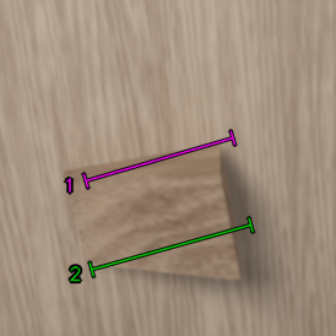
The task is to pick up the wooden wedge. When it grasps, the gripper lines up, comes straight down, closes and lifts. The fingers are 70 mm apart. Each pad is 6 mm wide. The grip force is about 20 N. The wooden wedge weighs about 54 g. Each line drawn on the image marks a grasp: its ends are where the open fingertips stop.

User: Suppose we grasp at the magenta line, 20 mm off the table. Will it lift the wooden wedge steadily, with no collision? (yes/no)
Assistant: no
